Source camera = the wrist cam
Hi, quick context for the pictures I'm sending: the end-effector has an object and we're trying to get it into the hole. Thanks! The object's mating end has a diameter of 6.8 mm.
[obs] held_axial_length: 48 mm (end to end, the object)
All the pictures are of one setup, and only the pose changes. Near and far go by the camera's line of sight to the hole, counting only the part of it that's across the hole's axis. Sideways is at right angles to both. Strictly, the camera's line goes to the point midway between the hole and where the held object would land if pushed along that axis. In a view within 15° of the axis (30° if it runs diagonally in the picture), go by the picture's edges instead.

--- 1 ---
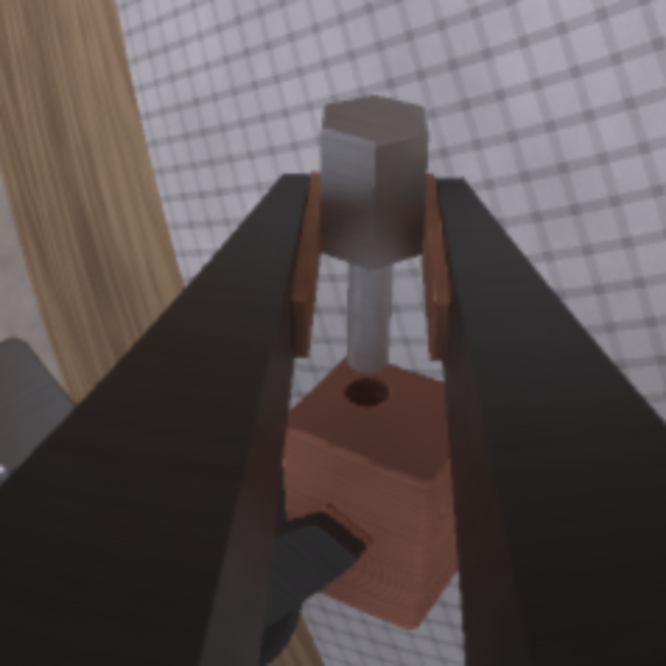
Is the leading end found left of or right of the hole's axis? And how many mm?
0.0 mm

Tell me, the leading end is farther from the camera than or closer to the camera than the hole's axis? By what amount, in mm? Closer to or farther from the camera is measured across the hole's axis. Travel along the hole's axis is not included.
0.0 mm

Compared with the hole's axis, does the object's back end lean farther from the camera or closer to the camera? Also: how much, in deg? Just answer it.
0 degrees
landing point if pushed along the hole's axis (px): (366, 390)

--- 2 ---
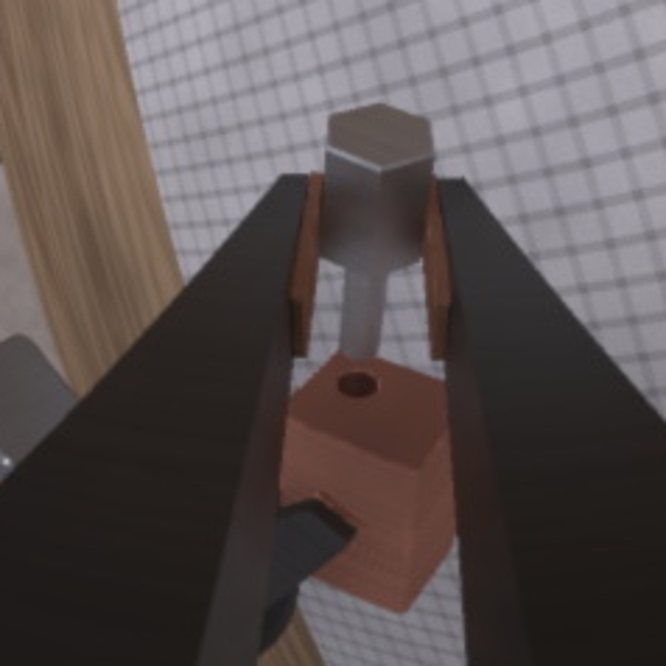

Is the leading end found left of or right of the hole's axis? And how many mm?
0.1 mm right

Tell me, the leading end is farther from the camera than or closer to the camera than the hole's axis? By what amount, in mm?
2.0 mm closer

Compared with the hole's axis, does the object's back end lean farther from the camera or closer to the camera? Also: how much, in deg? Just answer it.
9 degrees closer
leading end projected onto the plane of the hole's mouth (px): (358, 390)

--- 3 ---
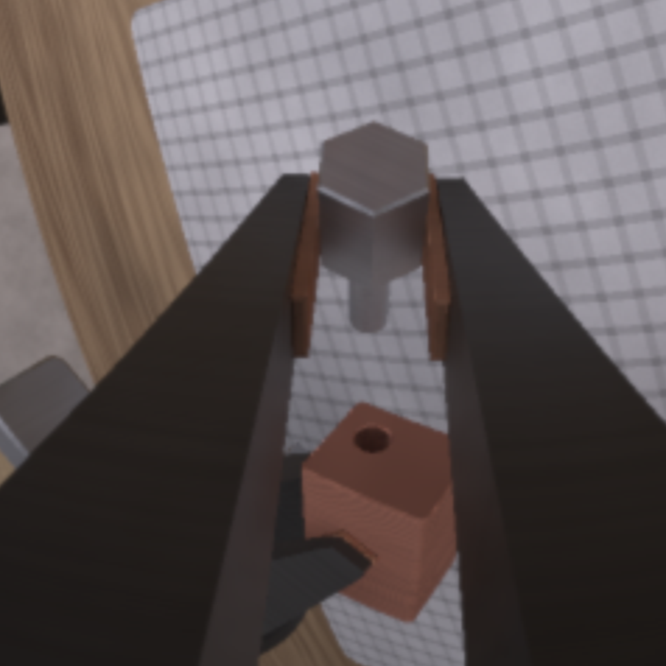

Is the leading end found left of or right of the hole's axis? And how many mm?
1.6 mm left

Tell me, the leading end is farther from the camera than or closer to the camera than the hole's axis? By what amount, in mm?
0.1 mm farther

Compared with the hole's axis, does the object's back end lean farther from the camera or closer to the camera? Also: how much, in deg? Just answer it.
19 degrees closer
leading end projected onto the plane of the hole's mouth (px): (364, 437)

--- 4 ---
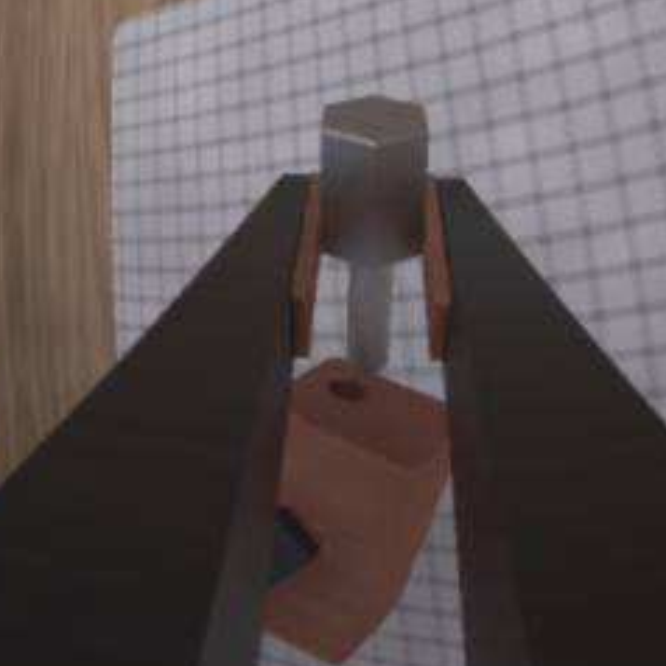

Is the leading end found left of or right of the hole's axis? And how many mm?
1.8 mm right

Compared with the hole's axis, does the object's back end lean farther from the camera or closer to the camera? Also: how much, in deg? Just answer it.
14 degrees closer
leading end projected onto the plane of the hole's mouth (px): (359, 390)

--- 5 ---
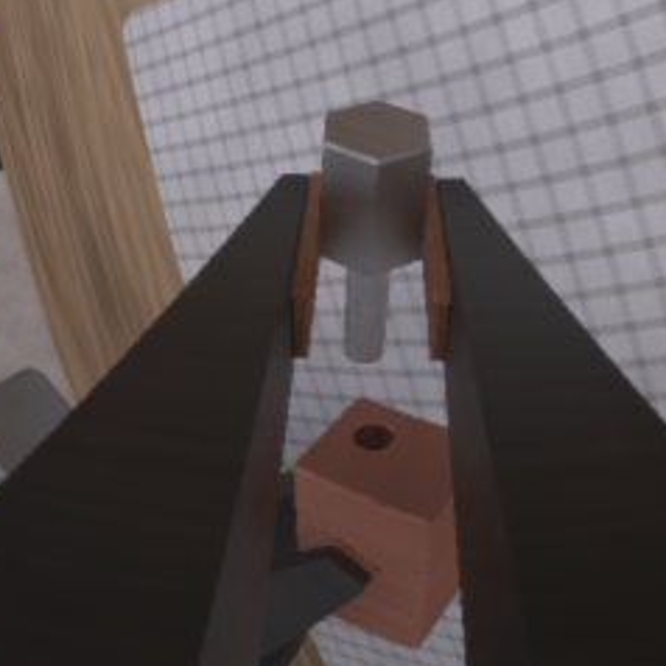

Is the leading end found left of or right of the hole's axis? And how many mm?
2.1 mm left

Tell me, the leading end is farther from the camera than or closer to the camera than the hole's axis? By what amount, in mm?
0.2 mm farther

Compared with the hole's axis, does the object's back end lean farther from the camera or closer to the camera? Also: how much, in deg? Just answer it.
6 degrees closer
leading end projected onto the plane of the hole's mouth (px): (361, 434)

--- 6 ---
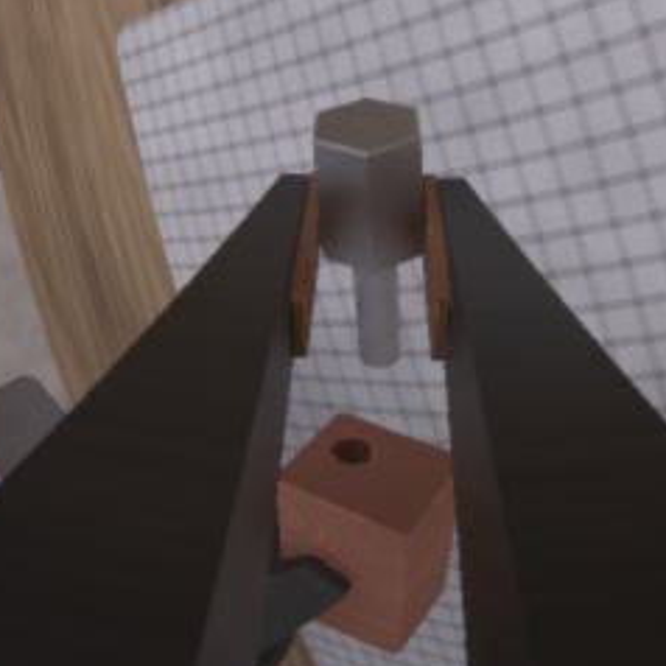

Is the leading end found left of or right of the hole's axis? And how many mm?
4.3 mm right

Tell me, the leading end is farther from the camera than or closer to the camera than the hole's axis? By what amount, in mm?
3.1 mm closer

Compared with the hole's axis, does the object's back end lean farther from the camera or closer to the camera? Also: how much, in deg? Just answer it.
3 degrees closer
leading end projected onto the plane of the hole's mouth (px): (376, 461)

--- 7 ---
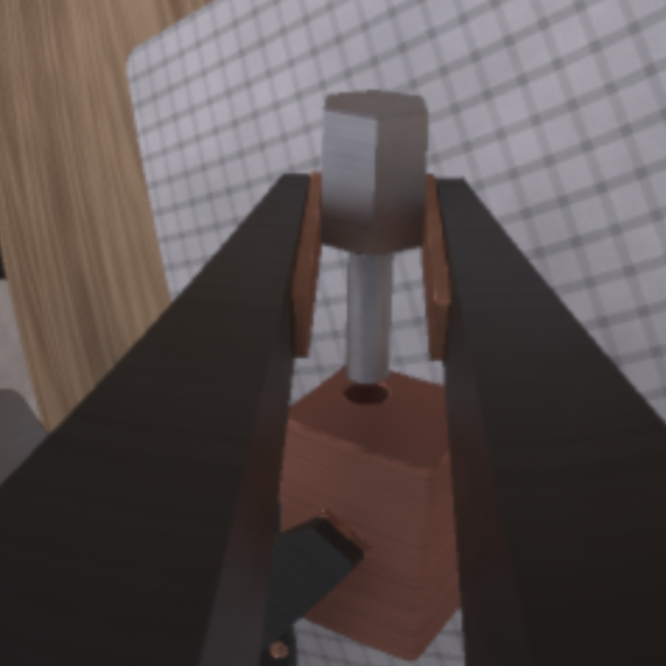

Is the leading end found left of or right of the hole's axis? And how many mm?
0.1 mm left

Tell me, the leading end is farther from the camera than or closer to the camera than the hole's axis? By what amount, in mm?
5.1 mm closer

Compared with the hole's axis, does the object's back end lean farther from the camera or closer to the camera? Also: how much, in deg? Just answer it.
0 degrees
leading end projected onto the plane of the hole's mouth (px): (365, 408)

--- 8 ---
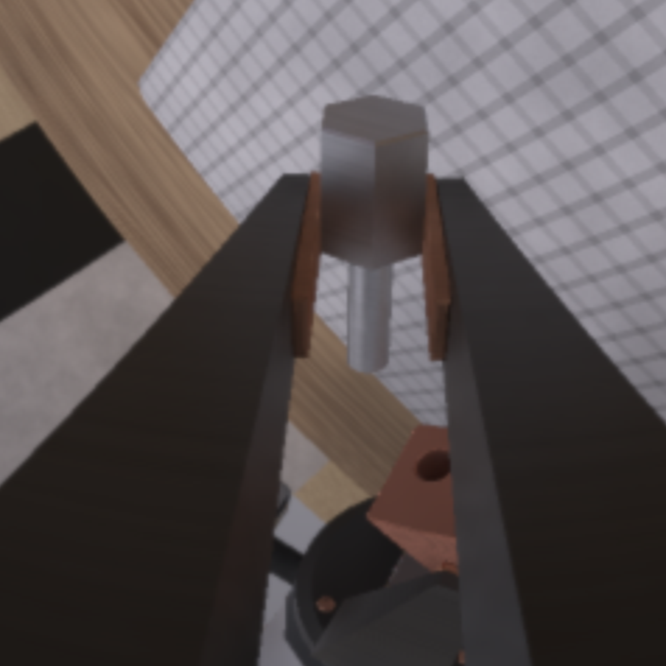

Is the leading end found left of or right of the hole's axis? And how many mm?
2.8 mm right

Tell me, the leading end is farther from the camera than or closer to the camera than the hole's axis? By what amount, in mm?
3.5 mm farther
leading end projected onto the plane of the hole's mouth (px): (437, 445)
